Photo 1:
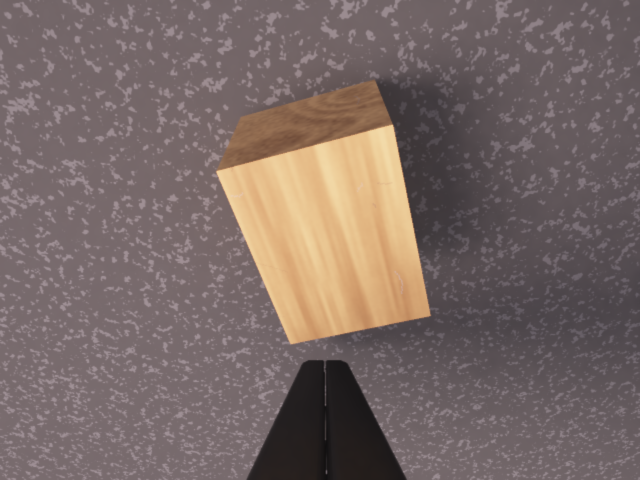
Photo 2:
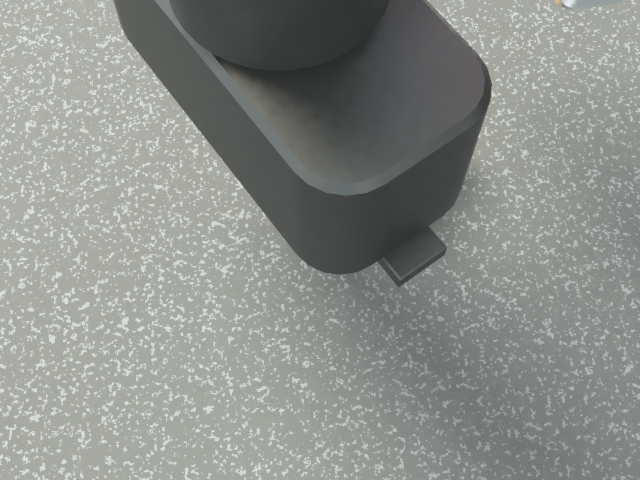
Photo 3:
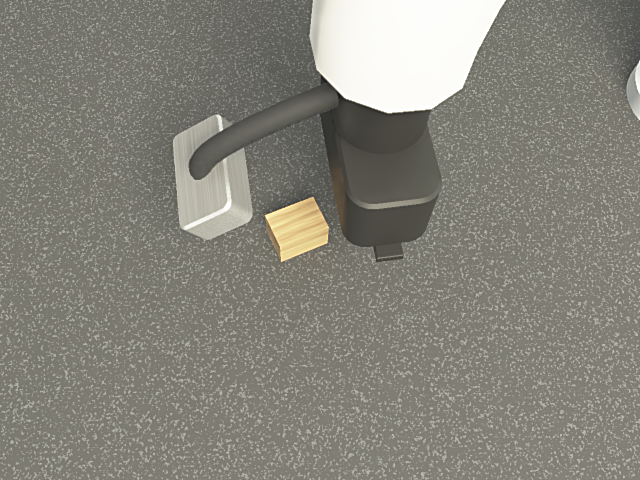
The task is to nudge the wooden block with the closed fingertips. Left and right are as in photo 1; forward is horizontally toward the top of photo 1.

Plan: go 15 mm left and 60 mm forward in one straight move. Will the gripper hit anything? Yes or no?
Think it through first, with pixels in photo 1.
Path of the gripper's tip: (324, 364) to (244, 136)
Height above the table: 8 mm to 8 mm
After 22 mm, a finger hits the wooden block at (290, 342).
Answer: Yes
